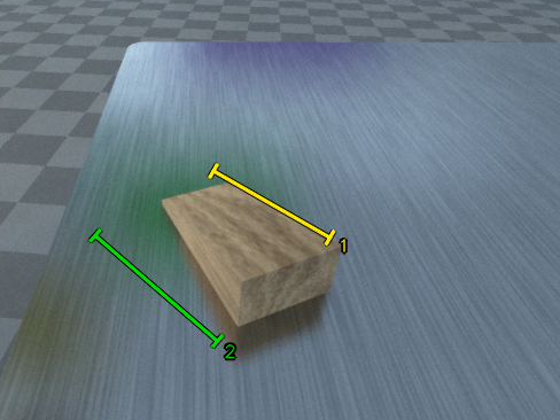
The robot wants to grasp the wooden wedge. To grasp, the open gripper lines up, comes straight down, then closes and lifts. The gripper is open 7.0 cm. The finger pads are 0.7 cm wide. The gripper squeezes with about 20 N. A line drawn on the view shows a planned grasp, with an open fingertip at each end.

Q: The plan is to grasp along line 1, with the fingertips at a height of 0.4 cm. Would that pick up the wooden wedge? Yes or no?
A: No
